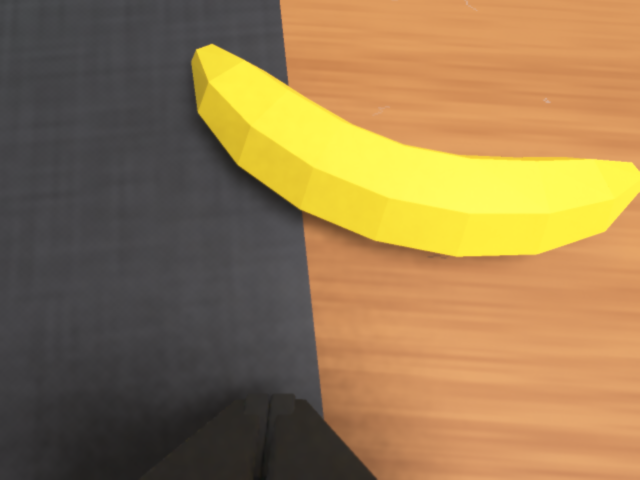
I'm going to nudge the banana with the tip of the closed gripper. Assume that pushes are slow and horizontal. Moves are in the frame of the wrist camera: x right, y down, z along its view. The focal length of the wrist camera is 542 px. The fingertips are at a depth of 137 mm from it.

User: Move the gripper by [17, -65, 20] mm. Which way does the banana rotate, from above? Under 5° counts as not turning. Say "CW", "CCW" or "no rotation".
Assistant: CW
